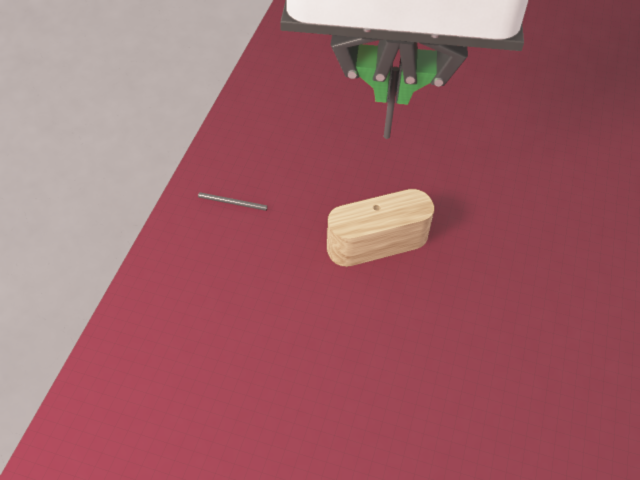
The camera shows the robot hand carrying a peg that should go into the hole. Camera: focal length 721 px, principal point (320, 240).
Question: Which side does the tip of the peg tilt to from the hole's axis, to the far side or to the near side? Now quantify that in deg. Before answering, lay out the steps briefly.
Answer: If it were straight, the peg would be seen about 45° from end-on
It's seen about 45° from end-on
Its top leans 45 - 45 = 0°
Answer: 0°

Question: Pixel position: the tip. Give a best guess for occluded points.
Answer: (386, 136)

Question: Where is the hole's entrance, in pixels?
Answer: (376, 207)

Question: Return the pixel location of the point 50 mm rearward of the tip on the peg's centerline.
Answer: (395, 71)

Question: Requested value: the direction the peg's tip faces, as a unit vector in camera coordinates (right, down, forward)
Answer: [-0.02, 0.60, 0.80]

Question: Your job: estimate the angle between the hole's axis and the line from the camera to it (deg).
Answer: 40°

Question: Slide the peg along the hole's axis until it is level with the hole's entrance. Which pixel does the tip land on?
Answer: (377, 206)

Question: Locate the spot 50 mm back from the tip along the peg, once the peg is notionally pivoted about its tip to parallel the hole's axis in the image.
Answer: (395, 71)
